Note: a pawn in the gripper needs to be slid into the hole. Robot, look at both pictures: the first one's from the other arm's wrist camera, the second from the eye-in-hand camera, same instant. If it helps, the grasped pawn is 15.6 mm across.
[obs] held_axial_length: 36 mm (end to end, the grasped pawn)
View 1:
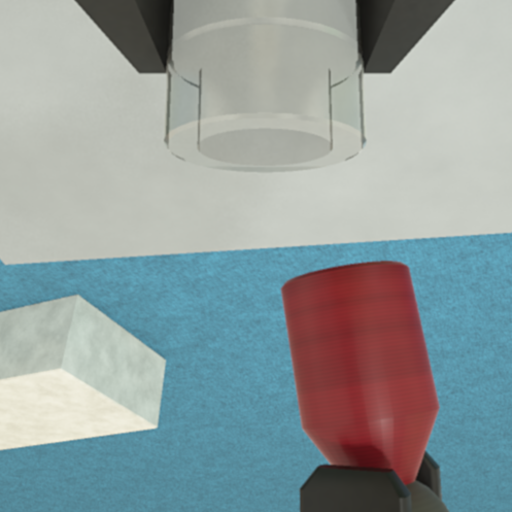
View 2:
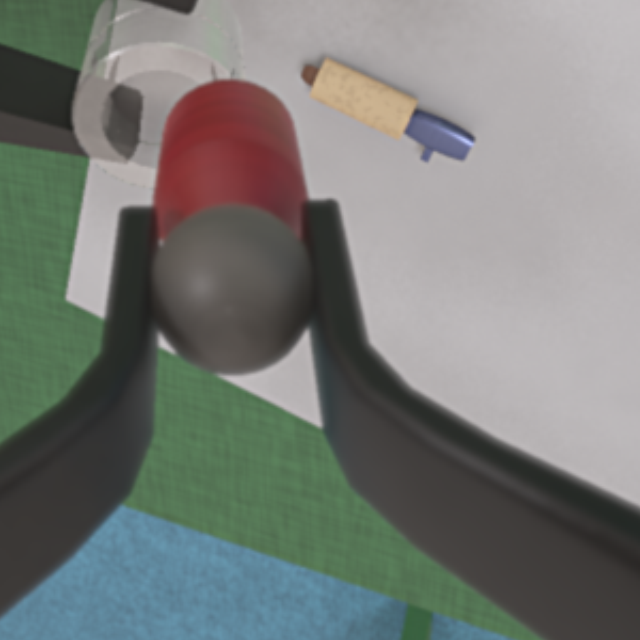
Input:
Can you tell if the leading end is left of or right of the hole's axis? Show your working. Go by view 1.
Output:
Leading end at (343, 275), hole at (265, 148)
Gap along the axis ≈ 14.2 mm
Pushed straight in, it lands at (340, 161)
Its miss has a component of 75.0 px right
Scale that way ≈ 8.21 px/mm
Offset = 75.0 / 8.21 = 9.1 mm
Answer: Right

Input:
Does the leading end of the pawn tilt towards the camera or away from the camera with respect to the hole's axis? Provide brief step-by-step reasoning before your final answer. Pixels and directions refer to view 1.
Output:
If it were straight, the pawn would be seen about 85° from end-on
It's seen about 81° from end-on
Its tail end leans 85 - 81 = 4° towards the camera, so its leading end points away from the camera
Answer: Away

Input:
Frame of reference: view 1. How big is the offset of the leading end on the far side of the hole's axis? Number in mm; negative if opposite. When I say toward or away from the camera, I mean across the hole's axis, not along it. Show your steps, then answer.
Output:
View 1: leading end at (343, 275), hole at (265, 148)
View 2: leading end at (229, 139), hole at (160, 121)
Let g be the gap along the axis, d the offset away from view 1's camera, and s the offset to the right in view 1
s ≈ 9.1 mm
In view 1 it looks 15.2 mm out along the axis: 0.96 g + 0.27 d - 0.02 s = 15.2
In view 2 it looks 8.2 mm across the axis (right is positive): 0.98 d + 0.21 s = 8.2
Solving: g = 14.2 mm, d = 6.4 mm
Answer: 6.4

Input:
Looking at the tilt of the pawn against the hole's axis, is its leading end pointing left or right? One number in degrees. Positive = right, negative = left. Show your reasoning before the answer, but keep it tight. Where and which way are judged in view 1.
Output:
Leading end at (343, 275)
20 mm back along its center line: (377, 454)
If it were straight, that would be at (349, 455)
The difference has a component of 26.6 px right
At about 9.02 px/mm, that's 26.6 / 9.02 = 2.9 mm
Its tail end leans asin(2.9 / 20) = 8° that way, so its leading end points left
Answer: -8
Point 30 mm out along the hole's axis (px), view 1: (265, 421)
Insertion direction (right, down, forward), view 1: [0.00, -0.96, 0.27]
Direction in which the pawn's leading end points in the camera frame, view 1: [-0.14, -0.93, 0.34]
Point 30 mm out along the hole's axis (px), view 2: (147, 280)
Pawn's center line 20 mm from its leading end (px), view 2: (231, 230)
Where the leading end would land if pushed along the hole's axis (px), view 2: (226, 77)
